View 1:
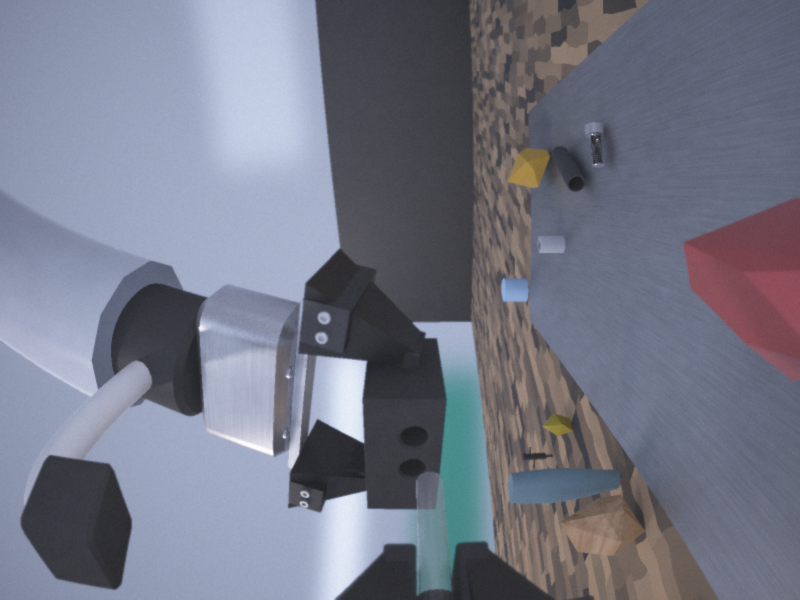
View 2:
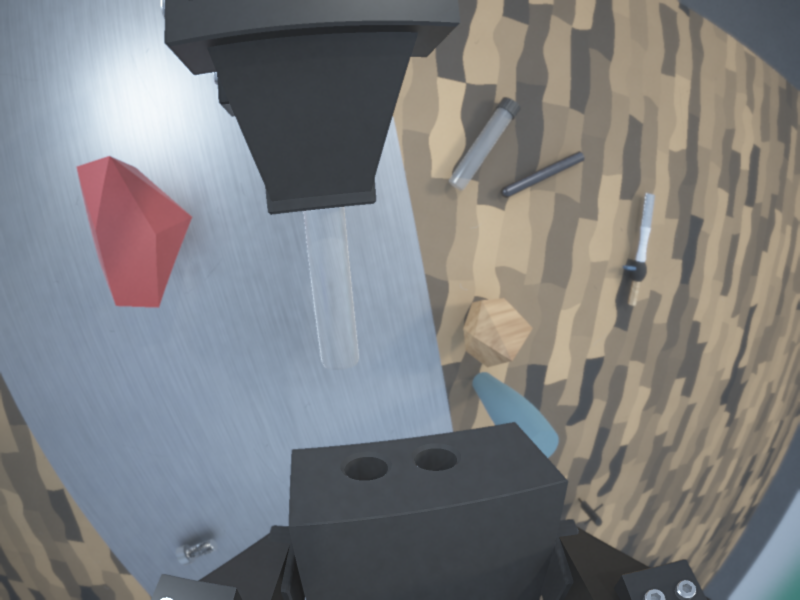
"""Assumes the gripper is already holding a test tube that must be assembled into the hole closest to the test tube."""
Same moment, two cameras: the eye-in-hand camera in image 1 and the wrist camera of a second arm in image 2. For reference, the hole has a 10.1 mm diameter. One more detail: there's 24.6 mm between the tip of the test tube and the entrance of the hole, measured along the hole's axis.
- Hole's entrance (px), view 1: (414, 438)
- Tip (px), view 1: (429, 479)
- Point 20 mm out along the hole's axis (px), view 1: (416, 477)
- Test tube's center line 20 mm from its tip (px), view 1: (432, 527)
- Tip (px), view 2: (340, 363)
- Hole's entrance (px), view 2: (366, 465)
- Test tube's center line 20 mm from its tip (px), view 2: (330, 272)
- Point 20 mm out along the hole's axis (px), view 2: (360, 388)
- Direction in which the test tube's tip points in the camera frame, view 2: [0.08, 0.96, 0.25]
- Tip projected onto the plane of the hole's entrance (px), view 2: (348, 458)
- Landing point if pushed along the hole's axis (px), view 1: (425, 430)
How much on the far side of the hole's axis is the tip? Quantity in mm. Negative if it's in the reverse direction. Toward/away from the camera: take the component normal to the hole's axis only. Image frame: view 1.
-3.3
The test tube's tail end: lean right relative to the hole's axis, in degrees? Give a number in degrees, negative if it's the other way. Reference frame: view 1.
-0.4
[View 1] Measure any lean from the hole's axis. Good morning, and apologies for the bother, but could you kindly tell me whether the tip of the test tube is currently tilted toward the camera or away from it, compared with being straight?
Away
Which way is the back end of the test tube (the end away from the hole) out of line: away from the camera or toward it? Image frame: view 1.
Toward it
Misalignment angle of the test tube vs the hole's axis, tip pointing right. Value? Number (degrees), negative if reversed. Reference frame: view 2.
2.7
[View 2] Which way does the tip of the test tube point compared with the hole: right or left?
Right
